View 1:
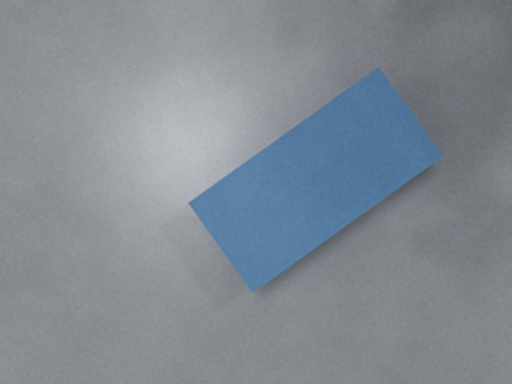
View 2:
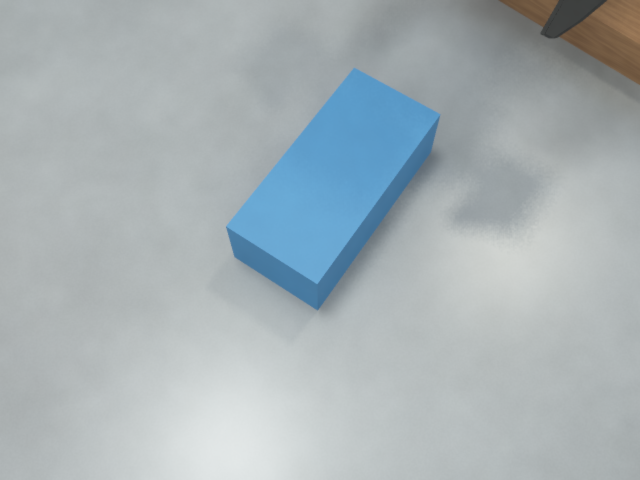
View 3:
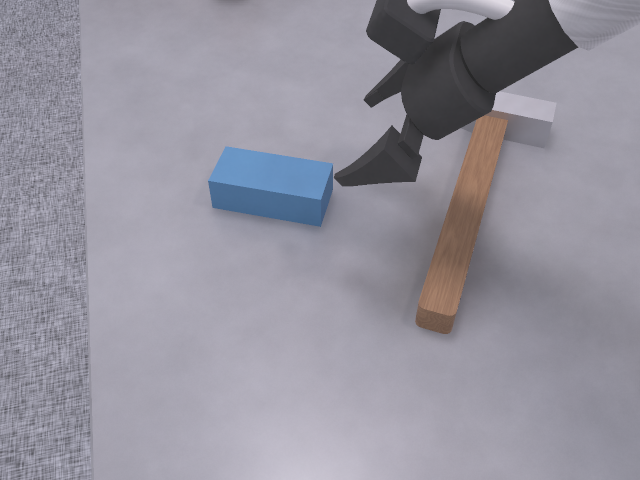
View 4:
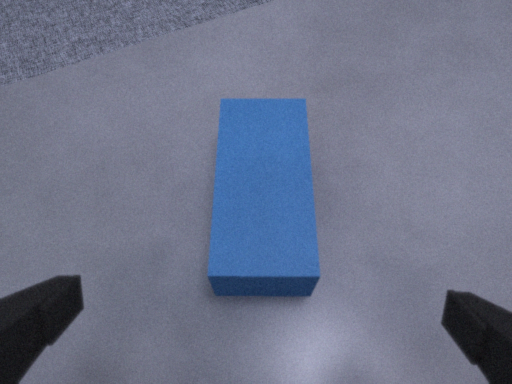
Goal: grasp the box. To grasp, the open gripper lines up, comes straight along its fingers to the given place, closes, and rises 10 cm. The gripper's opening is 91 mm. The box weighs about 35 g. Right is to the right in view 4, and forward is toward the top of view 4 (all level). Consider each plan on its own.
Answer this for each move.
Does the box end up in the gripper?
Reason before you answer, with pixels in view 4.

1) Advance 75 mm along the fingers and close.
Open fingertips: (163, 204) and (365, 211)
Their height above the table: 29 mm
Way in: clear.
The fingers overlap it by 9 mm from their tips.
Width at the pads: 45 mm
Once gripped, the pads press on it head-on.
Weight: about 35 g
Center of mass: (263, 191)
The pads can hold that.
Answer: Yes

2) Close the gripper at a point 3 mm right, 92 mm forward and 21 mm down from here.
Open fingertips: (161, 88) and (373, 95)
Their height above the table: 61 mm
Way in: clear.
Between the pads: nothing. They close 36 mm short of it.
Answer: No

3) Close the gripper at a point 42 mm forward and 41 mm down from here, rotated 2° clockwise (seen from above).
Open fingertips: (148, 211) and (371, 226)
Their height above the table: 41 mm
Way in: clear.
Between the pads: nothing. They close 8 mm short of it.
Answer: No
